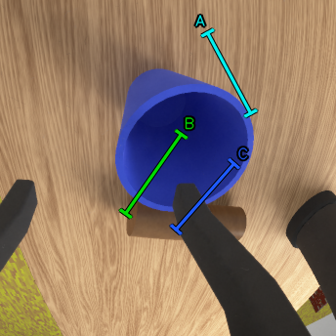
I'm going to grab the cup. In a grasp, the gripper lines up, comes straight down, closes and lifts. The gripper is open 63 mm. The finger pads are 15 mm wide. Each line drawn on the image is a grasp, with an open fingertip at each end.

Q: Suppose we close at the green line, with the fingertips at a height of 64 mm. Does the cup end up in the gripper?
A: Yes
